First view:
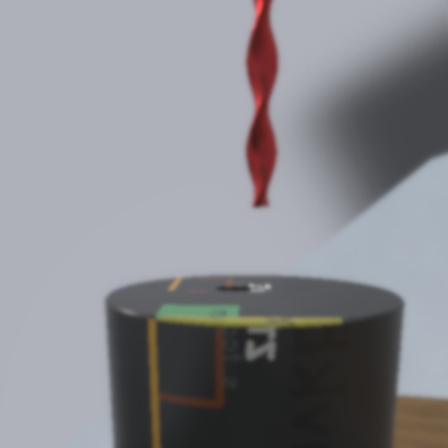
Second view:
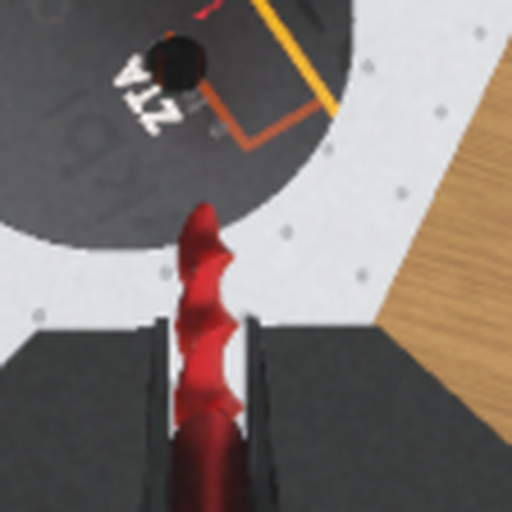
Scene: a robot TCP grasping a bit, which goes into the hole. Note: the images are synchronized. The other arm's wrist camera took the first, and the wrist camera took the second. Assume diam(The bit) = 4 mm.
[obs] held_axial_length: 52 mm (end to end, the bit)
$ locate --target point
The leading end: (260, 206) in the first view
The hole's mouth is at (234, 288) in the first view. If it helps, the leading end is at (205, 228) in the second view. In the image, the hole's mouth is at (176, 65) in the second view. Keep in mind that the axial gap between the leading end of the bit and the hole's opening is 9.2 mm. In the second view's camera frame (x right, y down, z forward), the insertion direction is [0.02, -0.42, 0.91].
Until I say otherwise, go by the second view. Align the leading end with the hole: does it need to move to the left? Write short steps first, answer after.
Leading end at (205, 228), hole at (176, 65)
Gap along the axis ≈ 9.2 mm
Pushed straight in, it lands at (204, 177)
Its miss has a component of 28.1 px to the right
Scale that way ≈ 13.8 px/mm
Offset = 28.1 / 13.8 = 2.0 mm
=> yes

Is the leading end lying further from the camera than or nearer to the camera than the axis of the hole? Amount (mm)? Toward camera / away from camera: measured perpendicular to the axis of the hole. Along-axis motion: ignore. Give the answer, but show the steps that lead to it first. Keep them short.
The second view: leading end at (205, 228), hole at (176, 65)
The first view: leading end at (260, 206), hole at (234, 288)
Let g be the gap along the axis, d the offset away from the second view's camera, and s the offset to the right in the second view
s ≈ 2.0 mm
In the second view it looks 11.2 mm out along the axis: 0.32 g + 0.95 d - 0.02 s = 11.2
In the first view it looks 10.3 mm out along the axis: 0.99 g + 0.12 d + 0.09 s = 10.3
Solving: g = 9.2 mm, d = 8.7 mm
=> further, 8.7 mm

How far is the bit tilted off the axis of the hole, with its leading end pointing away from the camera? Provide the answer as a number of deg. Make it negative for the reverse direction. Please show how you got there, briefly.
Leading end at (205, 228)
30 mm back along its center line: (209, 453)
If it were straight, that would be at (209, 456)
The difference has a component of 2.8 px nearer to the camera
At about 15.91 px/mm, that's 2.8 / 15.91 = 0.2 mm
Its back end leans asin(0.2 / 30) = 0° that way
=> 0
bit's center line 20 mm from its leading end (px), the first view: (262, 31)
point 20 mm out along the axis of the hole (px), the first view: (234, 109)
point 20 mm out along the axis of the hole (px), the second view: (174, 171)
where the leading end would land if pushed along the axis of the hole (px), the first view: (259, 279)

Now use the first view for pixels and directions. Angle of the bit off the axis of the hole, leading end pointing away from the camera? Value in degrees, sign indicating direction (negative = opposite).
0

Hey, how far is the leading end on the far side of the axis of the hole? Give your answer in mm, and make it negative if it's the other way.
+8.3
